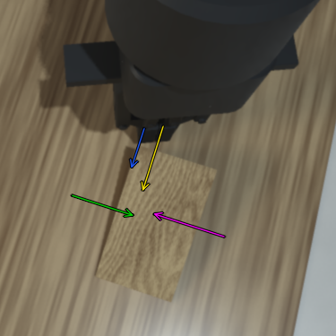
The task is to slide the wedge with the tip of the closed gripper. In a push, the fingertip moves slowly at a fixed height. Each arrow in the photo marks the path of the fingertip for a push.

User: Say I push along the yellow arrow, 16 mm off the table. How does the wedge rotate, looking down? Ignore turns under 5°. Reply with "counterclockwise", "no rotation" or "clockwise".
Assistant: counterclockwise
